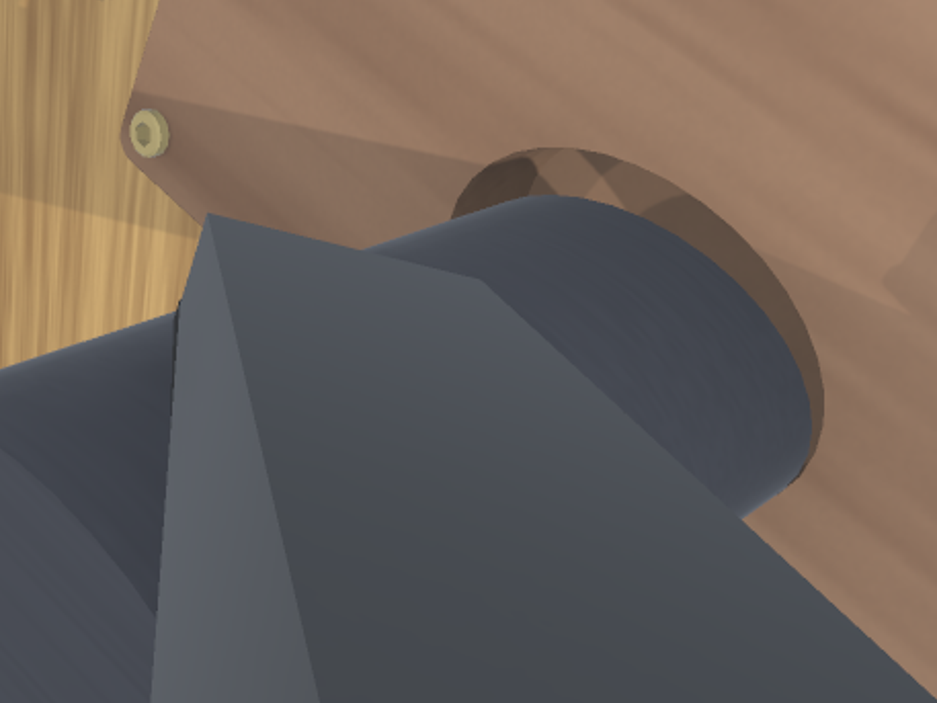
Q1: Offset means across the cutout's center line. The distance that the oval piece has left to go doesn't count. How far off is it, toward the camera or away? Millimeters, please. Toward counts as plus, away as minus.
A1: +1.0 mm
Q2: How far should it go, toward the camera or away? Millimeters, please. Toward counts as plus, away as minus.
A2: -1.0 mm
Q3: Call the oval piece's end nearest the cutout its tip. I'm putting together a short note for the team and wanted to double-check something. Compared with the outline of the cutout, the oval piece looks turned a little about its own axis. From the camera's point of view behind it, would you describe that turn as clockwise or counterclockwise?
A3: Counterclockwise
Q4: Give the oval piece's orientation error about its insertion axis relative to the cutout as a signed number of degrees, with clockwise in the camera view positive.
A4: -6°
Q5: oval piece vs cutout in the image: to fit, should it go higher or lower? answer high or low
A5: high
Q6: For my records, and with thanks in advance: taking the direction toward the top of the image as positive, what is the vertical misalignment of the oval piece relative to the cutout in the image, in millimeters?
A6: -1.8 mm
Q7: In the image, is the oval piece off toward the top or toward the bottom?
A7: Bottom
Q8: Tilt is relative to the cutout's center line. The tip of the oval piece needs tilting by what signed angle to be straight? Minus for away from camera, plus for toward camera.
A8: -3°
